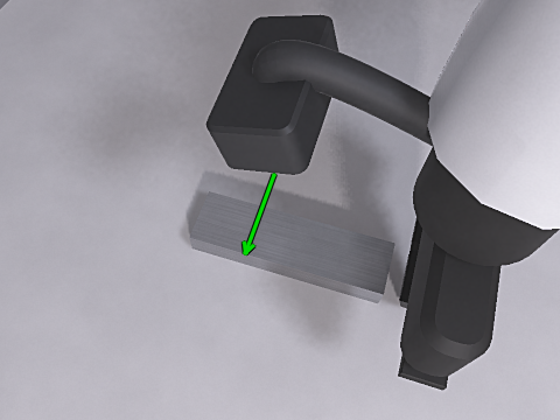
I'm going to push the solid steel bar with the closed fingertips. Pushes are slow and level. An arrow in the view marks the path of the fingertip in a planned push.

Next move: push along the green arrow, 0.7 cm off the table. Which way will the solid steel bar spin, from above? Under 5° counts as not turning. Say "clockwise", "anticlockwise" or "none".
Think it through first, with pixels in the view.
The push goes from (274, 174) to (245, 253).
In the view, it goes mostly down.
The center of mass is at (291, 246).
The push's line passes left of the center of mass.
Pushing down, left of the center of mass, turns it counterclockwise.
Answer: anticlockwise
